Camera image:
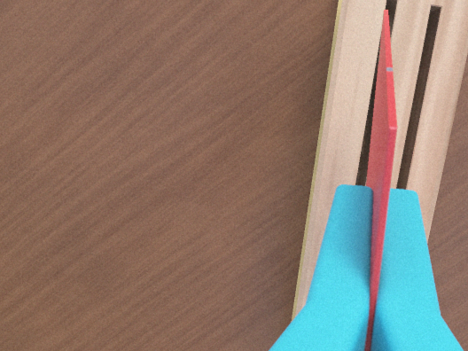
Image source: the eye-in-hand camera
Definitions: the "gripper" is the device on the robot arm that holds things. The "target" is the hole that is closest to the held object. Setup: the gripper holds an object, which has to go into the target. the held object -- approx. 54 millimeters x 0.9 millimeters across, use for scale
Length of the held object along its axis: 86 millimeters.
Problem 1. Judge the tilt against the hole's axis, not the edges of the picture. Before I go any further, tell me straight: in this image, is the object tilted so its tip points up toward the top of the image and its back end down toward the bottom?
Yes
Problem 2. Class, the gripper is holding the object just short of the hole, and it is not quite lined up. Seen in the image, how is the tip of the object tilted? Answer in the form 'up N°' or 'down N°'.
up 11°
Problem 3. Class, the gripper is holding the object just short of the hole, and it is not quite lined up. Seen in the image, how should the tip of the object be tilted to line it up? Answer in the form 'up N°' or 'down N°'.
down 11°
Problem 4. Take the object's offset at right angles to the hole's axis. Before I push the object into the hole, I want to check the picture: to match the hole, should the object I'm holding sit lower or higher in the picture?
higher
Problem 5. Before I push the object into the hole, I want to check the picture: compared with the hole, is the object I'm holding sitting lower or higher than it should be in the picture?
lower
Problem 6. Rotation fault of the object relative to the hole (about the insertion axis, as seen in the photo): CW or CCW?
CCW
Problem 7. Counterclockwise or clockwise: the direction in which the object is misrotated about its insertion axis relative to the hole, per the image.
counterclockwise
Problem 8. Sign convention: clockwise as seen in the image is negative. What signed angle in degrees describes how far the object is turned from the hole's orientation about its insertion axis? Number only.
5
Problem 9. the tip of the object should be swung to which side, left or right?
left
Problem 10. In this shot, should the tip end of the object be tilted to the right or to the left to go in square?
It should be tilted to the left.
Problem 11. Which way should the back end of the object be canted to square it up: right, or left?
It should be canted right.
